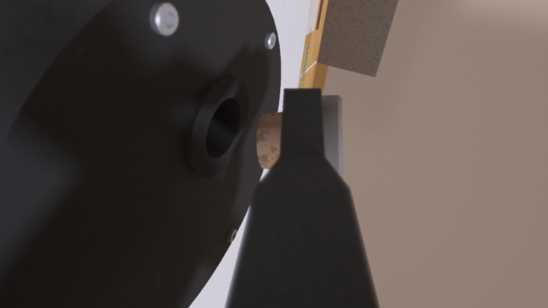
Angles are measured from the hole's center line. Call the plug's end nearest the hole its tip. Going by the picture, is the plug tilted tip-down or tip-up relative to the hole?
tip-down

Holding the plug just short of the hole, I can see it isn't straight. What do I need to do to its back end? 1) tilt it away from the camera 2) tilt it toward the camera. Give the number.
2

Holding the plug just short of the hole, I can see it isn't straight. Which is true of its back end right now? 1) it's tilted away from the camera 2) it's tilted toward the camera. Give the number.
1
